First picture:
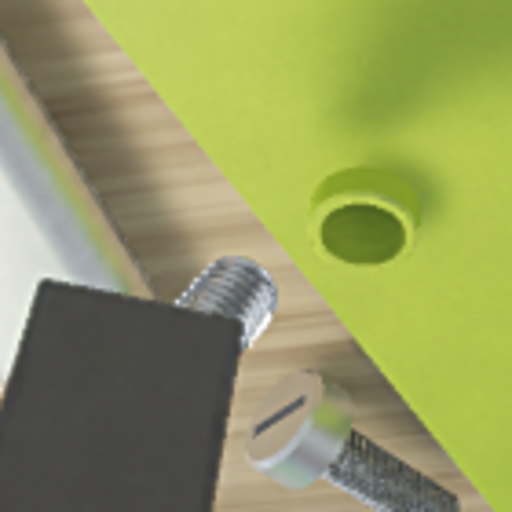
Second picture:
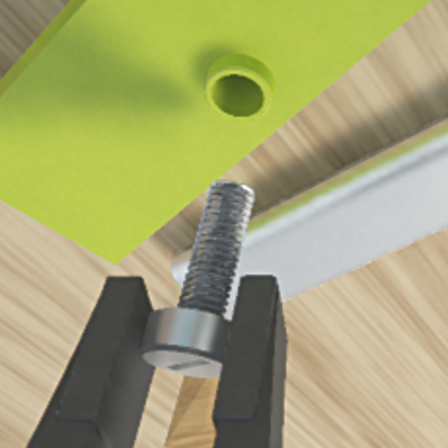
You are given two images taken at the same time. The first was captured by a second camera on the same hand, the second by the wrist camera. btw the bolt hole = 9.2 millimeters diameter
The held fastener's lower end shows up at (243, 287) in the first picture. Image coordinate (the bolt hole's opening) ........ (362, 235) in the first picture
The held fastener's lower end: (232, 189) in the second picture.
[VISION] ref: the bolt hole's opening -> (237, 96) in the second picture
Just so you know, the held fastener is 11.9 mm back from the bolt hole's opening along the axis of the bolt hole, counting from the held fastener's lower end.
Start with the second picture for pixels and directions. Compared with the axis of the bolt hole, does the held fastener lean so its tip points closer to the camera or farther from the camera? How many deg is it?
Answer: 21 deg closer
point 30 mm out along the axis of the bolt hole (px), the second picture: (206, 215)
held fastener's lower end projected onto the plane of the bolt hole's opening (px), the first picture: (258, 206)
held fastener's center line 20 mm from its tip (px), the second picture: (204, 297)
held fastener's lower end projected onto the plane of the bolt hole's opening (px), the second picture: (243, 146)
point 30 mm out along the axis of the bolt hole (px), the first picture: (337, 461)
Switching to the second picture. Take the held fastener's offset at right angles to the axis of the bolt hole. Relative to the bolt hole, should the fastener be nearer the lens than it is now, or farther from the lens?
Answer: Nearer
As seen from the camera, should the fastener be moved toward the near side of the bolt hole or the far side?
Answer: near
